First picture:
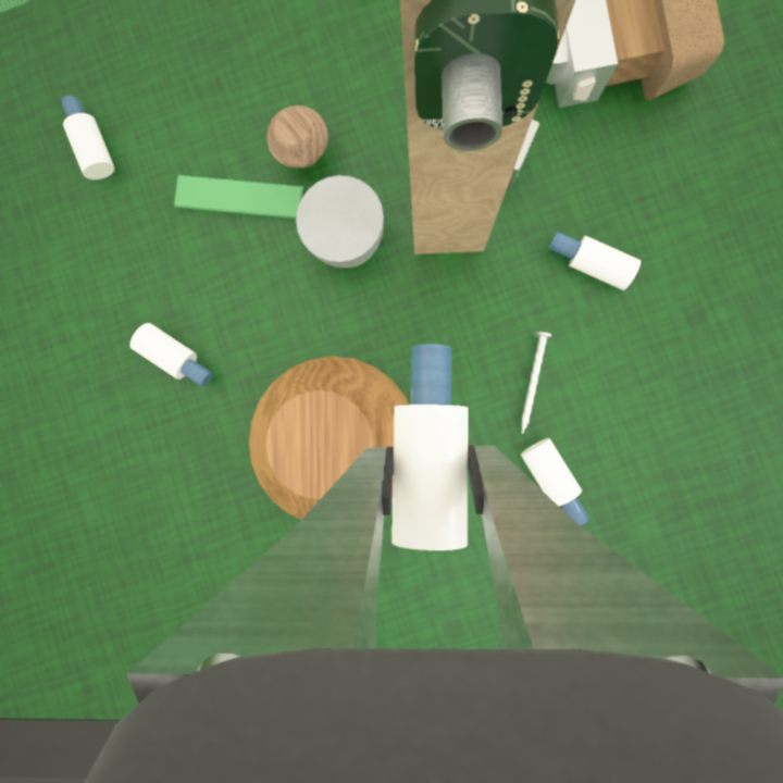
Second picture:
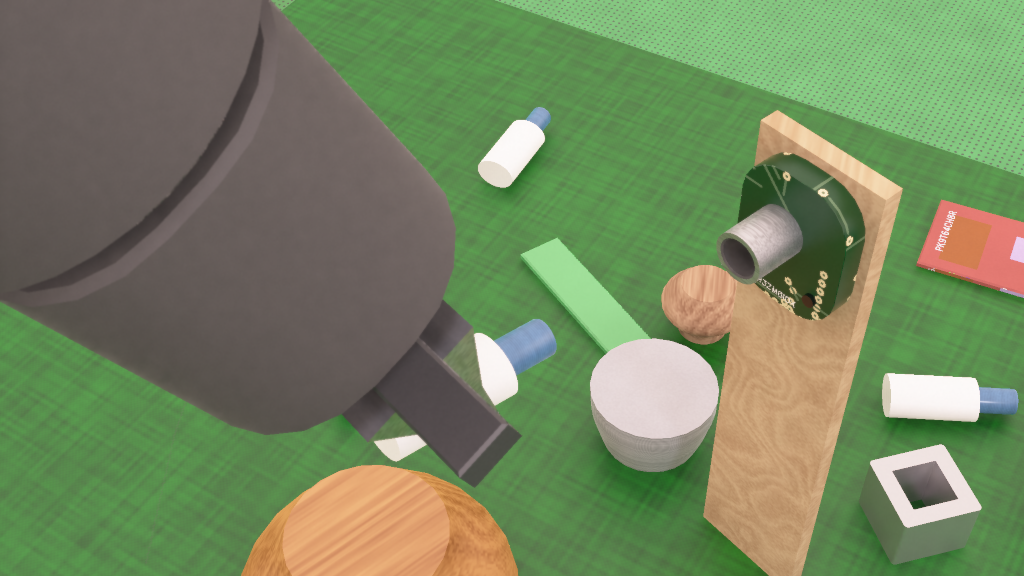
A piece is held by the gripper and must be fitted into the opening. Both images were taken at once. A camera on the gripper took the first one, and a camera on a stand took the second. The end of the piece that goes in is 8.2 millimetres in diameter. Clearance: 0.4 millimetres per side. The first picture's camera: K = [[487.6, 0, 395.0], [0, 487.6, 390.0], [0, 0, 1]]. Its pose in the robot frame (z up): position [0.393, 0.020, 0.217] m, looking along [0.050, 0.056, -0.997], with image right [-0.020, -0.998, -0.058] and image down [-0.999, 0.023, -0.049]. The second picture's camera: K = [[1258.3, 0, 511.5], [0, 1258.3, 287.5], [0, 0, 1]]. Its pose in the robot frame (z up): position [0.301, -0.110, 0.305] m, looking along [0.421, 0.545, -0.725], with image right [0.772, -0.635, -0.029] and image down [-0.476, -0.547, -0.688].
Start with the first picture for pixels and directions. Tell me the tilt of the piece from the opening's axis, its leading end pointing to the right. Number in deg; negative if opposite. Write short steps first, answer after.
Leading end at (431, 347)
30 mm back along its center line: (429, 494)
If it were straight, that would be at (435, 493)
The difference has a component of 4.7 px to the left
At about 4.92 px/mm, that's 4.7 / 4.92 = 1.0 mm
Its tail end leans asin(1.0 / 30) = 2° that way, so its leading end points to the right
Answer: 2
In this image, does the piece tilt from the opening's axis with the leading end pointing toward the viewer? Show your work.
Leading end at (431, 347)
30 mm back along its center line: (429, 494)
If it were straight, that would be at (435, 493)
The difference has a component of 1.5 px toward the viewer
At about 0.84 px/mm, that's 1.5 / 0.84 = 1.8 mm
Its tail end leans asin(1.8 / 30) = 3° that way, so its leading end points away from the viewer
Answer: No
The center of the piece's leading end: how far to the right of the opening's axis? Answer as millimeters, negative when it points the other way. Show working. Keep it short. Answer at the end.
Leading end at (431, 347), opening at (472, 135)
Gap along the axis ≈ 45.3 mm
Pushed straight in, it lands at (426, 136)
Its miss has a component of 46.0 px to the left
Scale that way ≈ 4.74 px/mm
Offset = 46.0 / 4.74 = 9.7 mm
Answer: -9.7
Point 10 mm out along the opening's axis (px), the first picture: (473, 181)
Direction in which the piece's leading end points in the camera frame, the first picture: [0.02, -0.99, 0.10]
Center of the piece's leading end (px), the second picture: (544, 336)
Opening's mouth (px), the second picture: (737, 258)
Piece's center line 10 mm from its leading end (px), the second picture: (504, 358)
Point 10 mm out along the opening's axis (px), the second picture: (704, 281)
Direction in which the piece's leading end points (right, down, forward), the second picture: [0.79, -0.42, 0.44]
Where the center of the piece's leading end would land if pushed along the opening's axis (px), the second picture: (704, 232)
